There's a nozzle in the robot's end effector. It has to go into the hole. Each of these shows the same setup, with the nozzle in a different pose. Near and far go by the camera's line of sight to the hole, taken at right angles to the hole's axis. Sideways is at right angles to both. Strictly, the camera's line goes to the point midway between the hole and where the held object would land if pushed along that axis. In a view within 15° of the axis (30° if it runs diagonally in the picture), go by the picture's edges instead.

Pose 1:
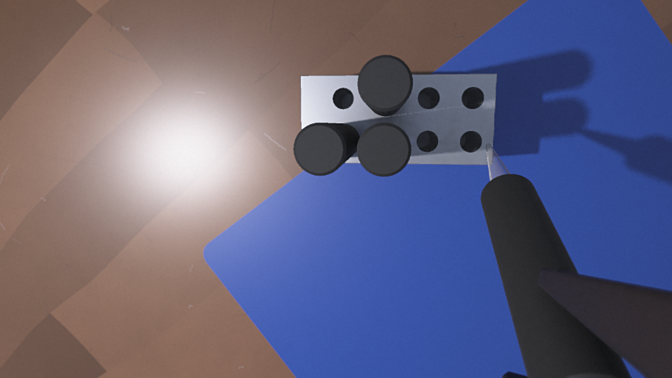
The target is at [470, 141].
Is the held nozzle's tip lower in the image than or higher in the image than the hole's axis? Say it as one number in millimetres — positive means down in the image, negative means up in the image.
+0.5

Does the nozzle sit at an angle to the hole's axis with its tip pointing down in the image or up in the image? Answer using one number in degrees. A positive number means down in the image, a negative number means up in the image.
-20

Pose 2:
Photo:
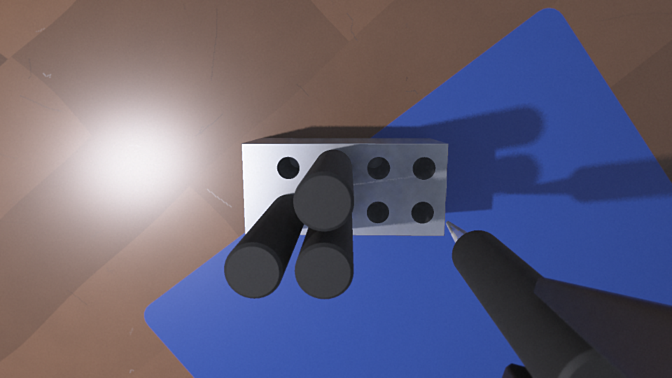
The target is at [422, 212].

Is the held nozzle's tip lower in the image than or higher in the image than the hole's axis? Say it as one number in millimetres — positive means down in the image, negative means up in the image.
+2.8

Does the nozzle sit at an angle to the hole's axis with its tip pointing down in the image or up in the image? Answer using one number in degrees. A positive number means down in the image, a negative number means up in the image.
0

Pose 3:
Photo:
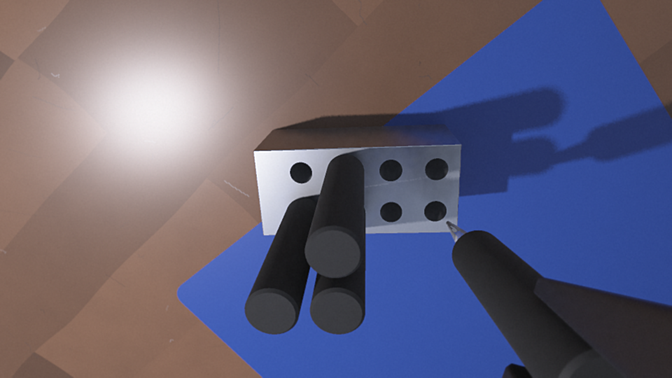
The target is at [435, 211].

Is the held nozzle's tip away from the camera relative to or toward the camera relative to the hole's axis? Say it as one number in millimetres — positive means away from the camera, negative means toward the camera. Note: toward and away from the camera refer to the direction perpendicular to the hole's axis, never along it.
+2.5

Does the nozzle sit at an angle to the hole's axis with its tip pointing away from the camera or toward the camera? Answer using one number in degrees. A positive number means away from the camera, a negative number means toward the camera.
+9
